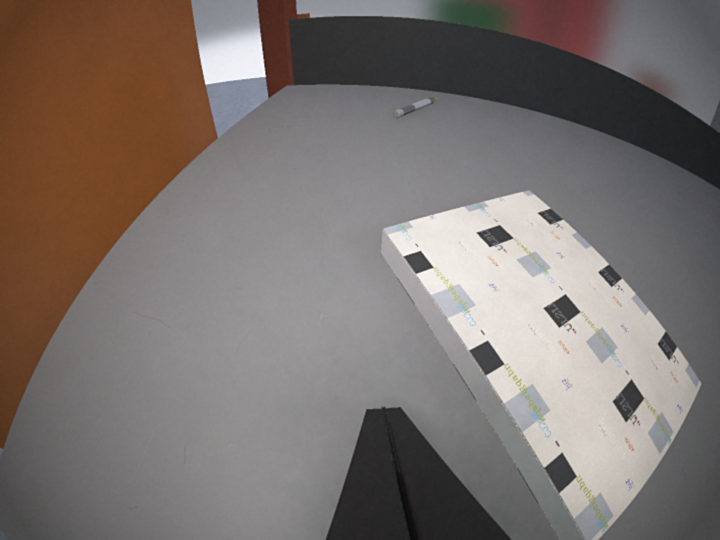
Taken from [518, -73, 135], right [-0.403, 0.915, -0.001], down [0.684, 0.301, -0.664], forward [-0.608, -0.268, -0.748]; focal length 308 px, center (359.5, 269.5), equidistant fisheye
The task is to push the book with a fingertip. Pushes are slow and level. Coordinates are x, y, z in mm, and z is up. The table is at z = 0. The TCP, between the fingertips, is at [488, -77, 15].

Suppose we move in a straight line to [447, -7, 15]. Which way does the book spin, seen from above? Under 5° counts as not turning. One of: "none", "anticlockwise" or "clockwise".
anticlockwise

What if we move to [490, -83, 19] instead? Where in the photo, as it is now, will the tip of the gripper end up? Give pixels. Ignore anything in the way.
[366, 416]

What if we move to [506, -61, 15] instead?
[404, 477]

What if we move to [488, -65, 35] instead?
[419, 417]
